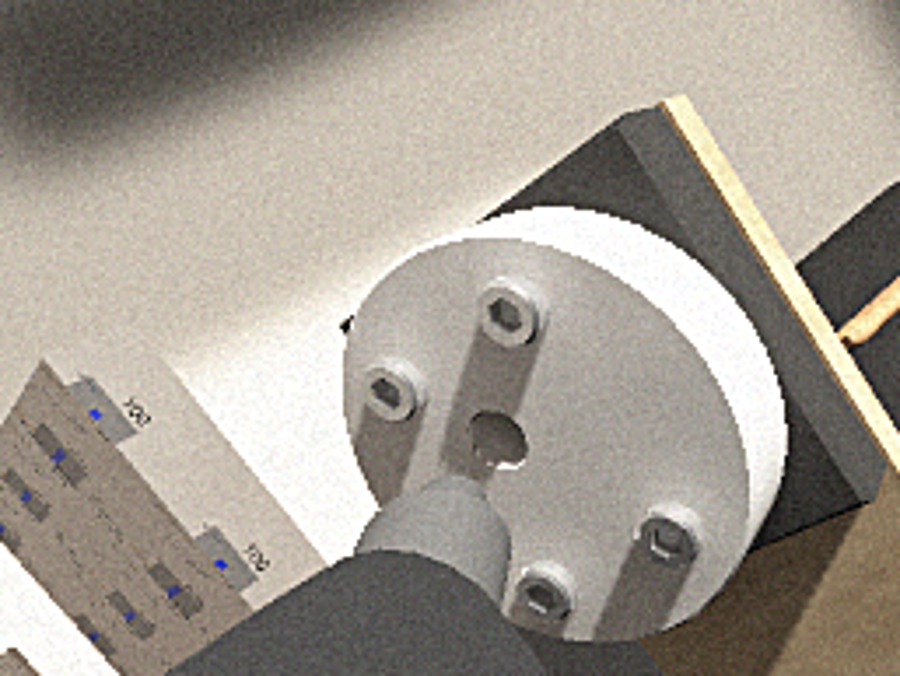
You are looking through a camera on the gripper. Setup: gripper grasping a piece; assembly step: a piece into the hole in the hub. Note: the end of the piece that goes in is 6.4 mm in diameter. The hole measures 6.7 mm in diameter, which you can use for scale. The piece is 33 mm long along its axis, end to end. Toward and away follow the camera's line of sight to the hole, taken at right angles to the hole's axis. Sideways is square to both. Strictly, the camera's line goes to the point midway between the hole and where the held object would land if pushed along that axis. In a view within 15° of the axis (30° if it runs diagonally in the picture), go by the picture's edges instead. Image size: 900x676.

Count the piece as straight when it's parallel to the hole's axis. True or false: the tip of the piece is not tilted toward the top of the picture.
False
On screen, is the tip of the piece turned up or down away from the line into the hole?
up
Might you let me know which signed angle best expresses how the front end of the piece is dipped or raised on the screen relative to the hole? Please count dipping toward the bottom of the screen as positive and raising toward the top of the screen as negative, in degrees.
-18°
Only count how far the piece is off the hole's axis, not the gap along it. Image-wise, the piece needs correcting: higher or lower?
Higher
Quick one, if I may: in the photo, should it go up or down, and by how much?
Up, 2.0 mm
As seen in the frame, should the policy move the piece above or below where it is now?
Above
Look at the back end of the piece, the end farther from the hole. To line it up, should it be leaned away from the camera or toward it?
Away
